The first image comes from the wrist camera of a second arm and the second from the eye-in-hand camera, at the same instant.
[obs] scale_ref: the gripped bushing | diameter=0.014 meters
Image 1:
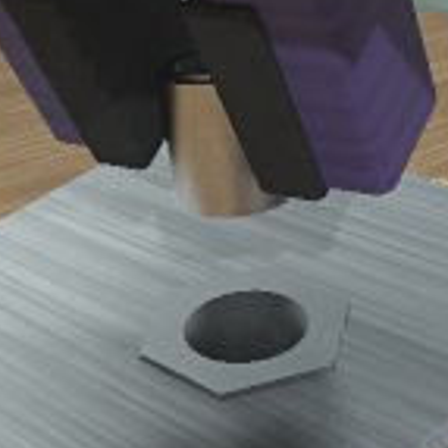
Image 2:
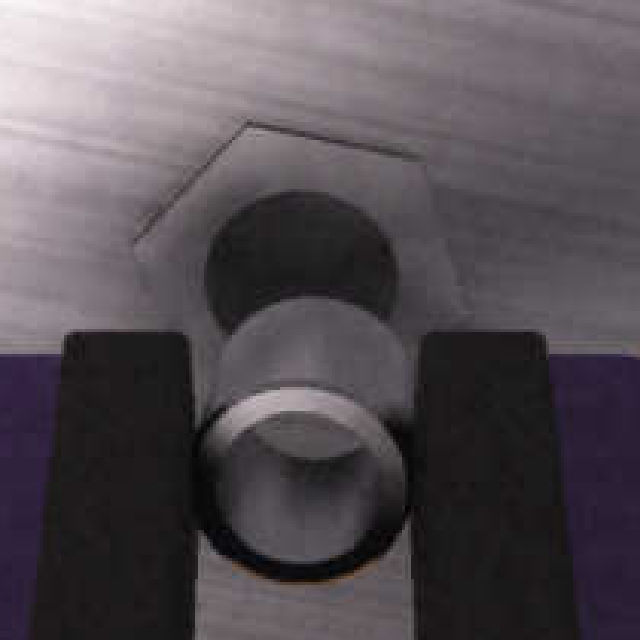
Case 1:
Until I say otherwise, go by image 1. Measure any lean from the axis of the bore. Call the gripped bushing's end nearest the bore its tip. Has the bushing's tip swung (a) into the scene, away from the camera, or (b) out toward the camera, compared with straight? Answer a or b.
b

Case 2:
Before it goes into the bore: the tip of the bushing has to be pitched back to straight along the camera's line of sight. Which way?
Away from the lens

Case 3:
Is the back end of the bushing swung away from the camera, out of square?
Yes

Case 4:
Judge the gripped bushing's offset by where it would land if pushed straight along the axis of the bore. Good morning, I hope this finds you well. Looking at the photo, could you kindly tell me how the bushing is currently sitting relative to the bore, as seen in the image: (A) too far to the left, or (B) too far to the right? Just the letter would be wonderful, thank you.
B
